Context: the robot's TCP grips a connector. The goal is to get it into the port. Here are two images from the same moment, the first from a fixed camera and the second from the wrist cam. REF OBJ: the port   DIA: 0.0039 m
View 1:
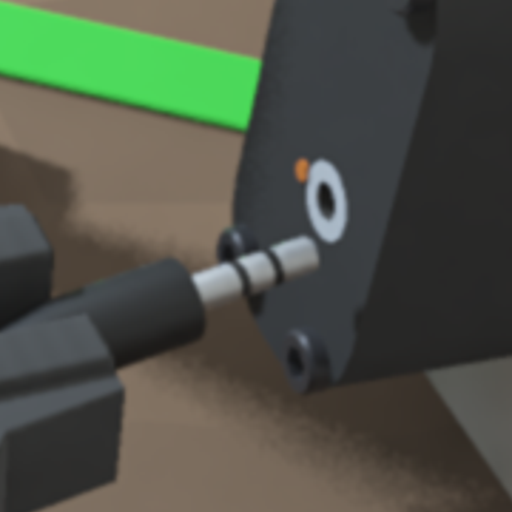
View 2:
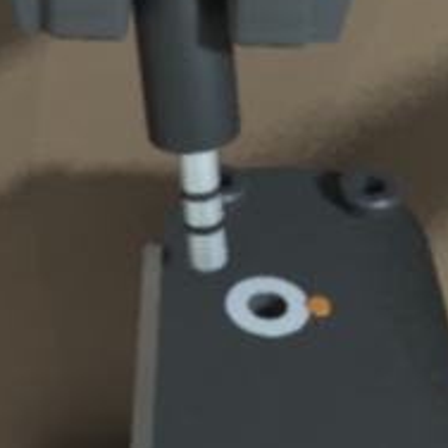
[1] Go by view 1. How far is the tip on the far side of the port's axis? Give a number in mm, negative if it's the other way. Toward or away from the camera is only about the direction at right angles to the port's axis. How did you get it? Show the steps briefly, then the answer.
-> View 1: tip at [312, 252], port at [326, 201]
View 2: tip at [208, 263], port at [267, 305]
Let g be the gap along the axis, d the offset away from view 1's camera, and s the offset downward in view 1
s ≈ 4.6 mm
In view 1 it looks 2.0 mm out along the axis: 0.9 g + 0.44 d = 2.0
In view 2 it looks -5.8 mm across the axis (right is positive): 0.64 d - 0.76 s = -5.8
Solving: g = 4.0 mm, d = -3.6 mm
=> -3.6

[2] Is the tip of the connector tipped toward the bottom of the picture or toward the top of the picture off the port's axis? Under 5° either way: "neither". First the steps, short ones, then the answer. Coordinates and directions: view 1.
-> Tip at [312, 252]
20 mm back along its center line: [125, 319]
If it were straight, that would be at [114, 284]
The difference has a component of 36.1 px toward the bottom of the picture
At about 10.84 px/mm, that's 36.1 / 10.84 = 3.3 mm
Its rear end leans asin(3.3 / 20) = 9° that way, so its tip points toward the top of the picture
=> Up

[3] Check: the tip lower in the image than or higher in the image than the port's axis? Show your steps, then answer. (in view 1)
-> Tip at [312, 252], port at [326, 201]
Gap along the axis ≈ 3.9 mm
Pushed straight in, it lands at [350, 246]
Its miss has a component of 48.9 px toward the bottom of the picture
Scale that way ≈ 10.51 px/mm
Offset = 48.9 / 10.51 = 4.7 mm
=> Lower

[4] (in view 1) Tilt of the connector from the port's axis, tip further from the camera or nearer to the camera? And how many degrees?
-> Further, 2°

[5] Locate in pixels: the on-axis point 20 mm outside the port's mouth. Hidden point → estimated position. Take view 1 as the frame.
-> [132, 231]

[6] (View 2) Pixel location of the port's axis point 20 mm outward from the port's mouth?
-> [283, 128]

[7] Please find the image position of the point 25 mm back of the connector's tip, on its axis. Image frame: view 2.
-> [182, 17]

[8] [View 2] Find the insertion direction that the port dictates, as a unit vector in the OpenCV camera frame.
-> [-0.04, 0.88, 0.47]

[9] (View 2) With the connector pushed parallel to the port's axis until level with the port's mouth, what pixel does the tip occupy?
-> [206, 296]
